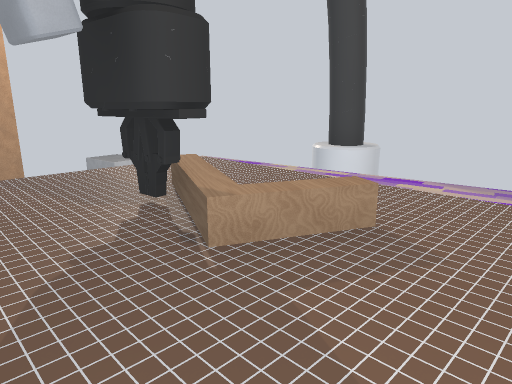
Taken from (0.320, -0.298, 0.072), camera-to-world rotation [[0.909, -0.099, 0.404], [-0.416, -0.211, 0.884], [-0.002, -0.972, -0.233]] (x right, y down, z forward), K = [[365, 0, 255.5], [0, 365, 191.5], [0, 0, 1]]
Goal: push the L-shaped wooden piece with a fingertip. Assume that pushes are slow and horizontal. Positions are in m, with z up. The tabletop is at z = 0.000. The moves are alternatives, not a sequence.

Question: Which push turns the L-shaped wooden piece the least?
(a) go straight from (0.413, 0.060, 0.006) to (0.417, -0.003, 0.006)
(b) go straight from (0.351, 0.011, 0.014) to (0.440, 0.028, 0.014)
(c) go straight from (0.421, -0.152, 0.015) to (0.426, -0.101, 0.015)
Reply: (a)

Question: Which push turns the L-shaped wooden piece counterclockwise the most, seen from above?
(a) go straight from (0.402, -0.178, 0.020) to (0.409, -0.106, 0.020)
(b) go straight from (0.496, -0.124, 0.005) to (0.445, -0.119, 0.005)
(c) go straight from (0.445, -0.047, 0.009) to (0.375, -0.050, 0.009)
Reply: (c)

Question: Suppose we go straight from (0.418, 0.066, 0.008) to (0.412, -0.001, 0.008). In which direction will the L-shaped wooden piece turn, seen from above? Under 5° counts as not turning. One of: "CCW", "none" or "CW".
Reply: none
